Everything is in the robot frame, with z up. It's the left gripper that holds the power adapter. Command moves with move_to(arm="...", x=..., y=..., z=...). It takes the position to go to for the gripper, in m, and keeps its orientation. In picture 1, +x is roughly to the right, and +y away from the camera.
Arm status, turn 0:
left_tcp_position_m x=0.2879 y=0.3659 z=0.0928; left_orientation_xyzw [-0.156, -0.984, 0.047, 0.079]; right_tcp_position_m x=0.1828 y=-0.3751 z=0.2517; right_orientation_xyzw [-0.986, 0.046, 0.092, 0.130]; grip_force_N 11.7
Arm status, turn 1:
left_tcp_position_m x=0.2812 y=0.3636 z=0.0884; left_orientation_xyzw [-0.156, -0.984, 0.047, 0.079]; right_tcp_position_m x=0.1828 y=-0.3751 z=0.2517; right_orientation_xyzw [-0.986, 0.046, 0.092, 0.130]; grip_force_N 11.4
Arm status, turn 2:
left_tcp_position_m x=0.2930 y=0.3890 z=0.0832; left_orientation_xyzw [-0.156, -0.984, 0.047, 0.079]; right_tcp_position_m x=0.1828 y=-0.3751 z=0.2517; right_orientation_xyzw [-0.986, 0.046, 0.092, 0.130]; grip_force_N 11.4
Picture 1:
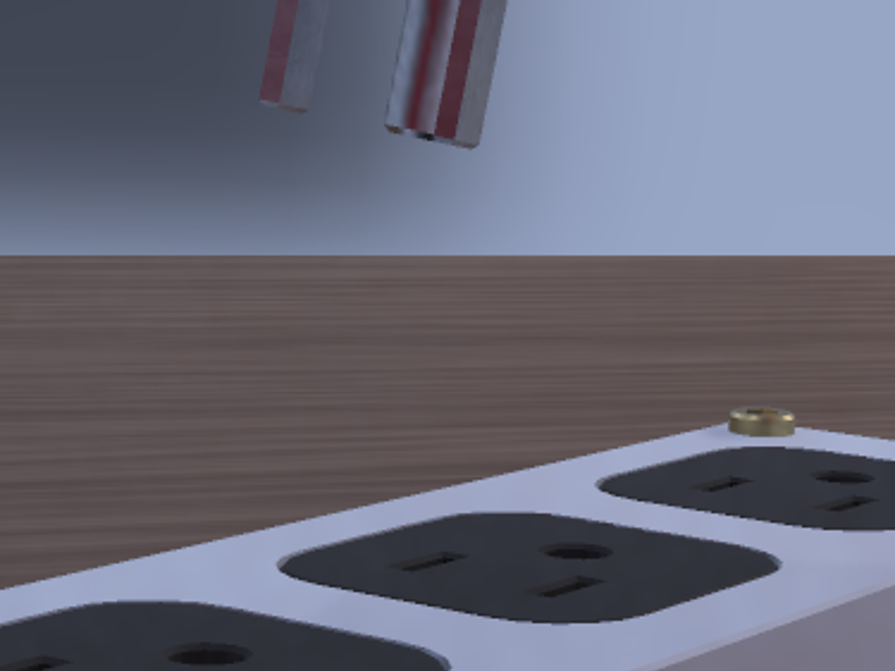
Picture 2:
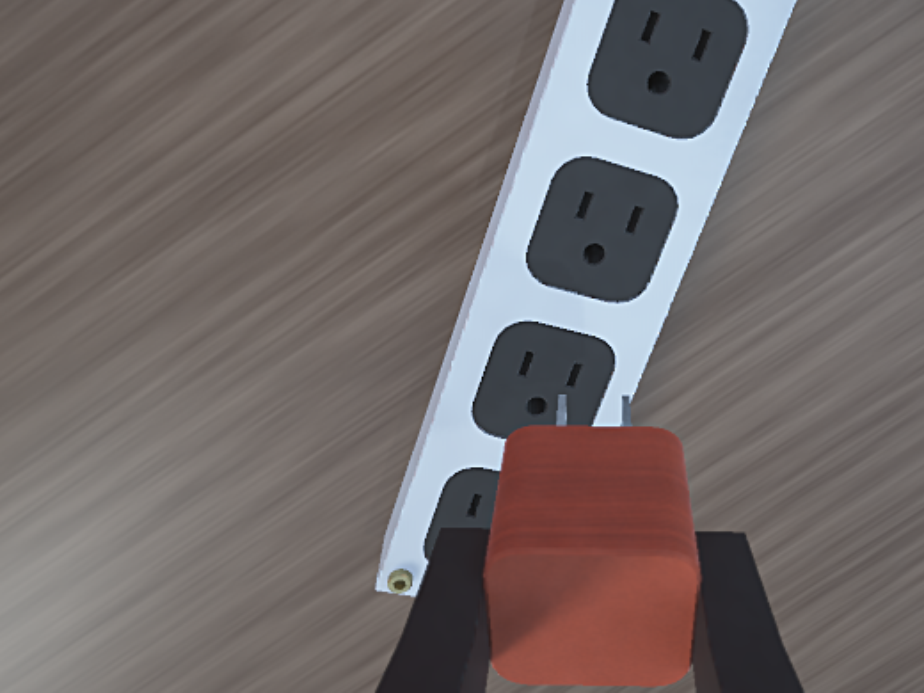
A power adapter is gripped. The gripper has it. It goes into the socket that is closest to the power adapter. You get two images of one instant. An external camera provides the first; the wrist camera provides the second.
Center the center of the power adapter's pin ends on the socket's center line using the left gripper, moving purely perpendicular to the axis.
move_to(arm="left", x=0.3047, y=0.3984, z=0.0832)

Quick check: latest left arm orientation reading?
[-0.156, -0.984, 0.047, 0.079]

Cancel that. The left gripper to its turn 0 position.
move_to(arm="left", x=0.2879, y=0.3659, z=0.0928)

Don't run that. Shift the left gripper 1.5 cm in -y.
move_to(arm="left", x=0.2930, y=0.3740, z=0.0832)
